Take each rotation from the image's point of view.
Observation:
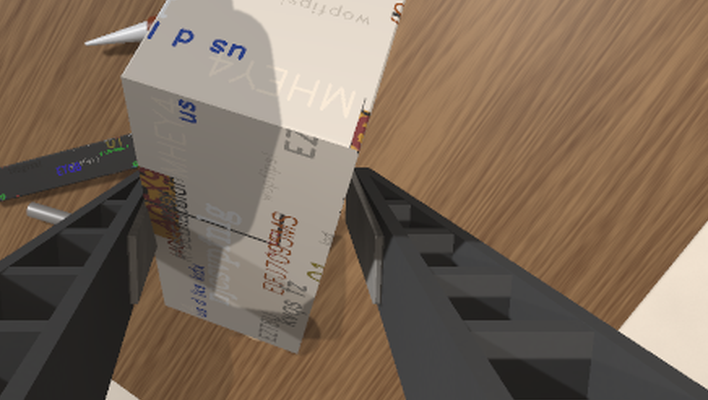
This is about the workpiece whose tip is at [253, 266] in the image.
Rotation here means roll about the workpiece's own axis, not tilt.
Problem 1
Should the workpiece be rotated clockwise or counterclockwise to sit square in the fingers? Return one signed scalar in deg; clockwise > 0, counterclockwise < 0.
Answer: -19.4
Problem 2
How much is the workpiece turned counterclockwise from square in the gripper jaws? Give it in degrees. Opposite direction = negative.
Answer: -19.4
